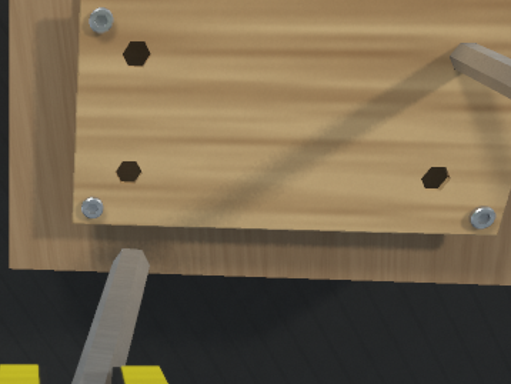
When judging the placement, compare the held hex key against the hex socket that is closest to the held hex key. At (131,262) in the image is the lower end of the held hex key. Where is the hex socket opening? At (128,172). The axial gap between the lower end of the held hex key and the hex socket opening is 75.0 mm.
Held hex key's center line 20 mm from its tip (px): (118,308)
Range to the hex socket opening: 24.1 cm
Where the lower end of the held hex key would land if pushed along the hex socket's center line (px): (122,153)
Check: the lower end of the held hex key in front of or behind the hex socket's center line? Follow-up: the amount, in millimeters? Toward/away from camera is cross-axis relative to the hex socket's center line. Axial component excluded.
6 mm in front
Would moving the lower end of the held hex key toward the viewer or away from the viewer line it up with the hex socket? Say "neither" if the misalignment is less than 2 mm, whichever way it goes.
Away
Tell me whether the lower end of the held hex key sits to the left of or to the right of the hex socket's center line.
Left
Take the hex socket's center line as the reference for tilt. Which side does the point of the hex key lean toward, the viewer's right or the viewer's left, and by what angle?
The viewer's right, 8°
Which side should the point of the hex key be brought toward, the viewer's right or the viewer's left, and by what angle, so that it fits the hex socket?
The viewer's left, 8°
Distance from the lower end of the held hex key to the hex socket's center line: 6 mm
